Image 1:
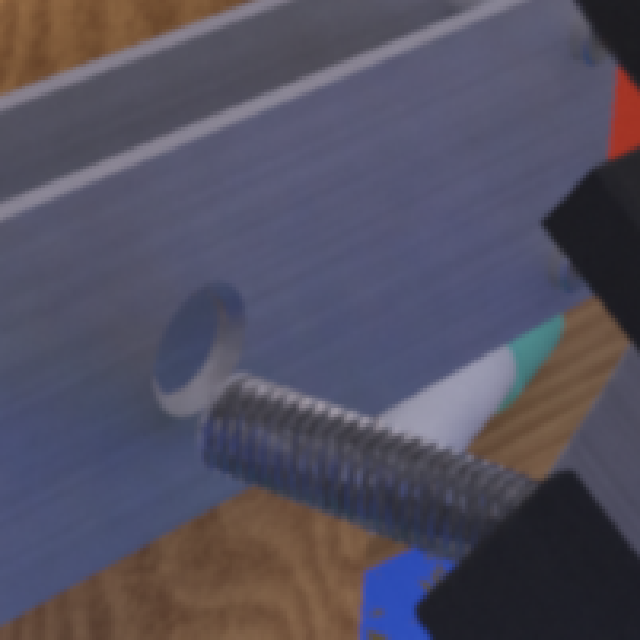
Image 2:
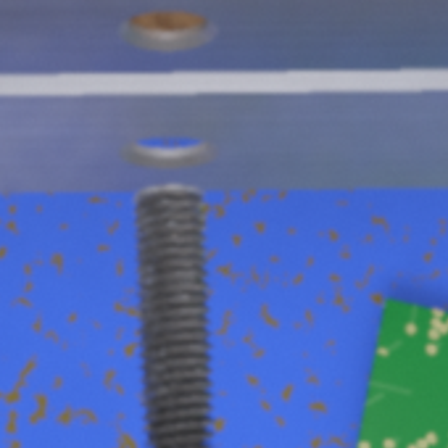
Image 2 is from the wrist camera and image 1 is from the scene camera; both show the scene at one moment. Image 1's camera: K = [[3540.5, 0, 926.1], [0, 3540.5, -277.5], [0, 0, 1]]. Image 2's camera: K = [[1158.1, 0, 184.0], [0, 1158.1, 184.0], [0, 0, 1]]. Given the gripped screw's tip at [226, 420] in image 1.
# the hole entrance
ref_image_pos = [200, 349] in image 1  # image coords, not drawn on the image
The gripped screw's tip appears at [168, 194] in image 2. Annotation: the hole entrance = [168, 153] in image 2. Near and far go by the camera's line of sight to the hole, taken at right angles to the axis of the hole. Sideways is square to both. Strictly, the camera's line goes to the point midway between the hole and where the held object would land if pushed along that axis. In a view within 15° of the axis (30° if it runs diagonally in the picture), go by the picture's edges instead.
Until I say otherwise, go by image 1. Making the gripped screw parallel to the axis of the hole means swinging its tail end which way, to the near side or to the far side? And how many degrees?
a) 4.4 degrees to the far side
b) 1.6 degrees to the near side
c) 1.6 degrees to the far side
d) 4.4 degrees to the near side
b

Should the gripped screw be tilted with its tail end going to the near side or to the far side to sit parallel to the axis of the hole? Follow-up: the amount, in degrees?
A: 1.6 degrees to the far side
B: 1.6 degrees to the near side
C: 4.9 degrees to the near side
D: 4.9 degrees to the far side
B

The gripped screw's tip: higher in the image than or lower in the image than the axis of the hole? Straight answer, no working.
lower

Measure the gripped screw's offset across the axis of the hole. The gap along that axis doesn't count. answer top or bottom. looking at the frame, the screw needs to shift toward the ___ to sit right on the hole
top

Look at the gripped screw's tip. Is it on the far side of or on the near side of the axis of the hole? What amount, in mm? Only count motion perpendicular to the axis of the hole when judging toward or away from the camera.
far side, 3 mm

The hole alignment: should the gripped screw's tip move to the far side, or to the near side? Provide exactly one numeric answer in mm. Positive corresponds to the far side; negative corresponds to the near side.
-3
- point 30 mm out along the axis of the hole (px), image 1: [519, 472]
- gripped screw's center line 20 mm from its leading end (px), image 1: [441, 501]
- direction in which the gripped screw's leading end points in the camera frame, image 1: [-0.88, -0.22, 0.42]
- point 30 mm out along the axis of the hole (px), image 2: [171, 446]
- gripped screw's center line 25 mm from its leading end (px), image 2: [178, 429]
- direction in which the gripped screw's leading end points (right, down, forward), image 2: [-0.04, -0.96, 0.27]
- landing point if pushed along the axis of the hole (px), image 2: [168, 167]
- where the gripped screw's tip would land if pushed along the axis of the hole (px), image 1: [196, 408]
